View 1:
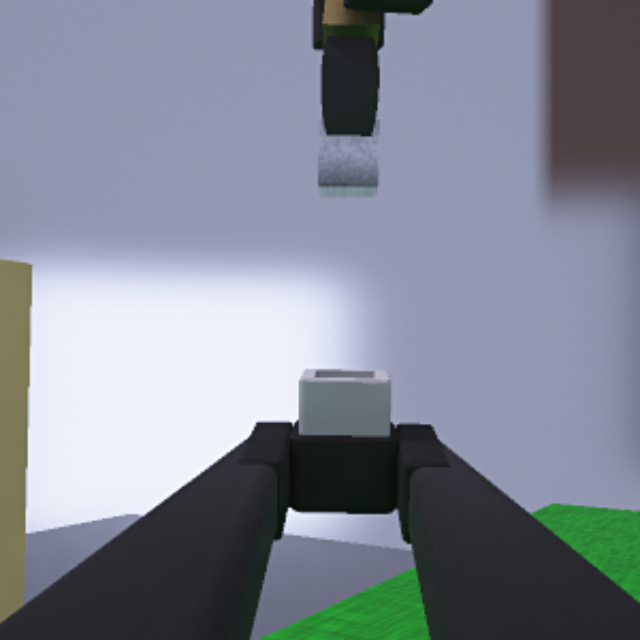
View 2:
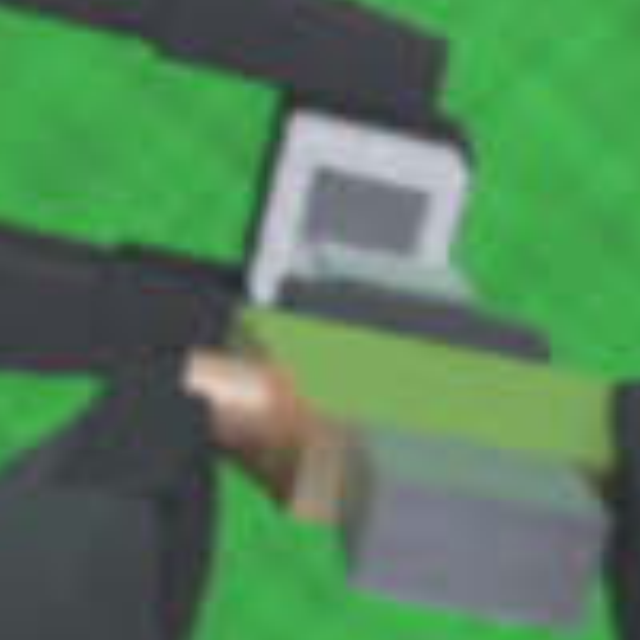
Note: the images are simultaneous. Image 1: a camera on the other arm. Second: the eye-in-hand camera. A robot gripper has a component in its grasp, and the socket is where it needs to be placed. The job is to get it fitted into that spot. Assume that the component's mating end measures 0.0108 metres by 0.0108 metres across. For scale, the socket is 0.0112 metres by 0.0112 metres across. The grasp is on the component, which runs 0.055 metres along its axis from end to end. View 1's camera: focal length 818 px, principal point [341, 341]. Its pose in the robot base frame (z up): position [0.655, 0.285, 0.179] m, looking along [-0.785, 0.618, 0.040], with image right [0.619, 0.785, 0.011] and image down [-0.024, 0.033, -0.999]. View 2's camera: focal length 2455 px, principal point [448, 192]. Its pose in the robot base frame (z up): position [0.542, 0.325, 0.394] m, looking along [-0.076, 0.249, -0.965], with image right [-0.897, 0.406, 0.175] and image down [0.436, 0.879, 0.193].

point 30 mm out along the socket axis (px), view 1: [348, 212]

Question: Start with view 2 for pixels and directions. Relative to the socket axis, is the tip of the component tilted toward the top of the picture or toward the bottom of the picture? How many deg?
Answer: up, 1°
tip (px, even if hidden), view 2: [370, 319]
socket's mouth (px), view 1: [345, 374]
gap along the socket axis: 33.8 mm
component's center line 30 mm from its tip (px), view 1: [350, 30]
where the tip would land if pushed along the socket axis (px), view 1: [344, 374]
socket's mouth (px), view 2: [359, 237]

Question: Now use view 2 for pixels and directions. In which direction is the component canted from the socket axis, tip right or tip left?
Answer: left
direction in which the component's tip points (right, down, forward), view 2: [-0.14, -0.19, 0.97]

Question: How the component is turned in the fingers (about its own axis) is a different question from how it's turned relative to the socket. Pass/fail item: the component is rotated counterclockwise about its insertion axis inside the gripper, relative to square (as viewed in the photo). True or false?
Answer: False

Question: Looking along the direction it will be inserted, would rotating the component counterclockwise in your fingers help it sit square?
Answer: Yes
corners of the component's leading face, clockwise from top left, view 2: [321, 242], [450, 269], [419, 394], [290, 369]

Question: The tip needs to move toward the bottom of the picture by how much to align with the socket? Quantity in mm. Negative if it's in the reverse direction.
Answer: 0.2
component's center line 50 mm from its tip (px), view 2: [468, 529]
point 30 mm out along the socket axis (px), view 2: [367, 310]
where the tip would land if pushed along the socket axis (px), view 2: [360, 235]
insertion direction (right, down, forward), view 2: [-0.06, -0.17, 0.98]
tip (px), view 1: [347, 192]
